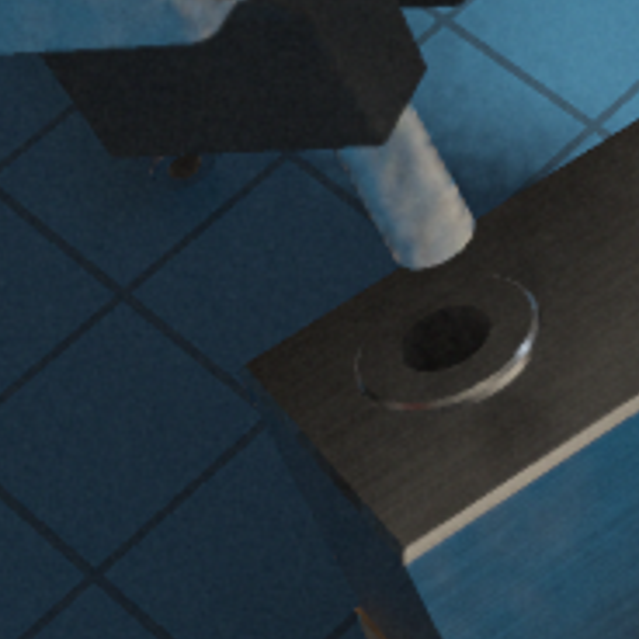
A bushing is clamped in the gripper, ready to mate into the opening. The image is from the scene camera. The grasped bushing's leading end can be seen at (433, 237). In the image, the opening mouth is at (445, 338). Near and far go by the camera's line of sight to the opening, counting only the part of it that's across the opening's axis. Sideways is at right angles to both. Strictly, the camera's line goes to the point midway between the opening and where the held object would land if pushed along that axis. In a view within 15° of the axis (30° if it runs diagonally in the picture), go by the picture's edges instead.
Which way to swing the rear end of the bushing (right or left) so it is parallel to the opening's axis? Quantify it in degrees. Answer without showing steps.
right, 3 degrees
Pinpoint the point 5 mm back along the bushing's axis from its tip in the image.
(408, 192)
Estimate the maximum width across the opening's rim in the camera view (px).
97 px
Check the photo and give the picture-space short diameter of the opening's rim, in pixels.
58 px
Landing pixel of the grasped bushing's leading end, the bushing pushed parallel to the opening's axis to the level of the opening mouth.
(475, 328)
